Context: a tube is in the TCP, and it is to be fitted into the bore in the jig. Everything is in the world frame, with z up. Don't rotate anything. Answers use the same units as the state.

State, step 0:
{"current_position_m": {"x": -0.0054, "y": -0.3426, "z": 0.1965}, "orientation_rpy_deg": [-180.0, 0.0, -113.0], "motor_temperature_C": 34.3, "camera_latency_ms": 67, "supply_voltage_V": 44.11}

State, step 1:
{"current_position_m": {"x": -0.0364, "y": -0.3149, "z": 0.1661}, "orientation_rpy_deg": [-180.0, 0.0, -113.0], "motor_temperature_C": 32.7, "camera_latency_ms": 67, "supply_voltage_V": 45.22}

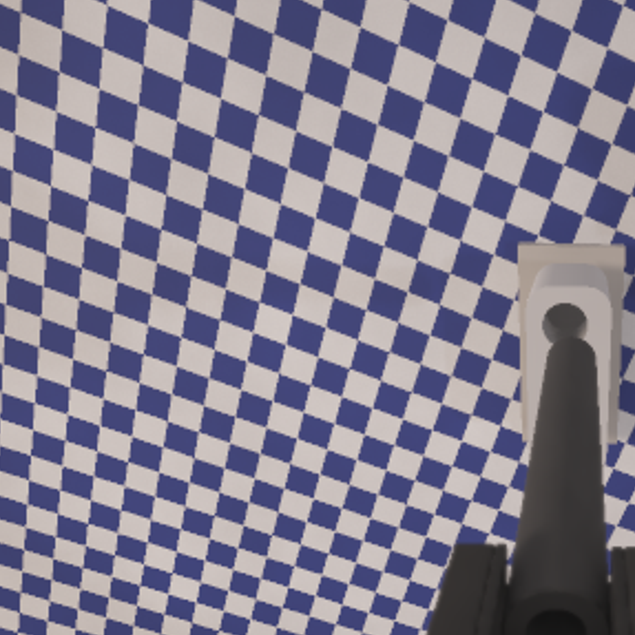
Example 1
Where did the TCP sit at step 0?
{"x": -0.0054, "y": -0.3426, "z": 0.1965}
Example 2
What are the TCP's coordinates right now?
{"x": -0.0364, "y": -0.3149, "z": 0.1661}
